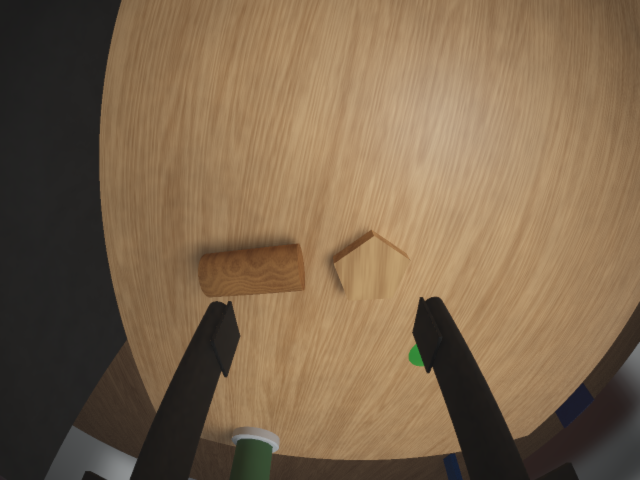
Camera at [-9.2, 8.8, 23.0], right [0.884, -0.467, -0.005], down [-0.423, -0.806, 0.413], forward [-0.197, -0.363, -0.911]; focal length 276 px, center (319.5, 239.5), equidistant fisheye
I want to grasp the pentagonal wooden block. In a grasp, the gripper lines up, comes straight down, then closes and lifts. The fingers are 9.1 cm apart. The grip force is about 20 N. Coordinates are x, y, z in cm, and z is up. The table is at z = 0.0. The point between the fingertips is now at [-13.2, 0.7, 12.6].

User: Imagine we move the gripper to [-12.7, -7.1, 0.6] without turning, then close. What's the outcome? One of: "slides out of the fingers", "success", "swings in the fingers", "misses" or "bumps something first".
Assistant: success
